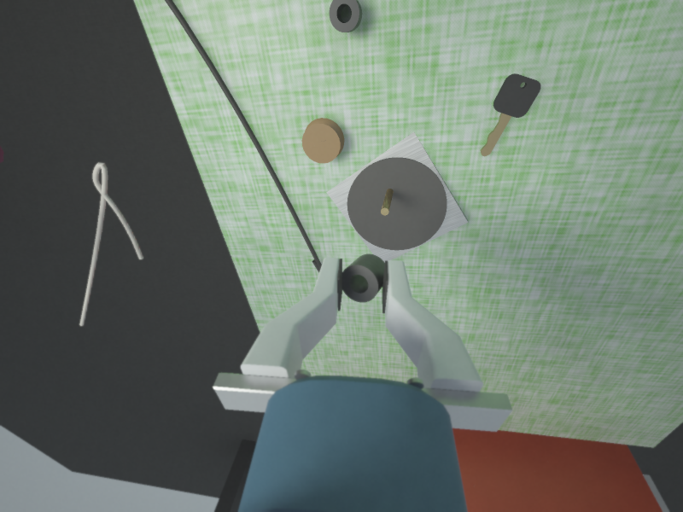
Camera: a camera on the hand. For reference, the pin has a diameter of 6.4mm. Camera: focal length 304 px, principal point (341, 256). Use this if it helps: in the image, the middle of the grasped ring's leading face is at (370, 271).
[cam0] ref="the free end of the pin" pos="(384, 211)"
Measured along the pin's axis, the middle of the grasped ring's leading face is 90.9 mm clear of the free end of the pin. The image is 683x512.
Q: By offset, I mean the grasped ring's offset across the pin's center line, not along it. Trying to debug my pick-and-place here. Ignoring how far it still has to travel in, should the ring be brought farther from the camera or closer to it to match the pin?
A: Farther

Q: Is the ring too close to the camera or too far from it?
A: Too close

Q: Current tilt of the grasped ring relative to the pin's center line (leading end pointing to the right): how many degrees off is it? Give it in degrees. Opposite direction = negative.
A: 14

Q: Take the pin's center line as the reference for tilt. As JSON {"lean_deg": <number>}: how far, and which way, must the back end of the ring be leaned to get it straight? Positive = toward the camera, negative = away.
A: {"lean_deg": -9}

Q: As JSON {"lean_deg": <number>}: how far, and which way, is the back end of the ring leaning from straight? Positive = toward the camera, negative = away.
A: {"lean_deg": 9}
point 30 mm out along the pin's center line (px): (380, 228)
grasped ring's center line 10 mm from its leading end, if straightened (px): (368, 282)
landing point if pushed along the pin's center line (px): (386, 207)
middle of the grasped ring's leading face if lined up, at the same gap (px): (368, 277)
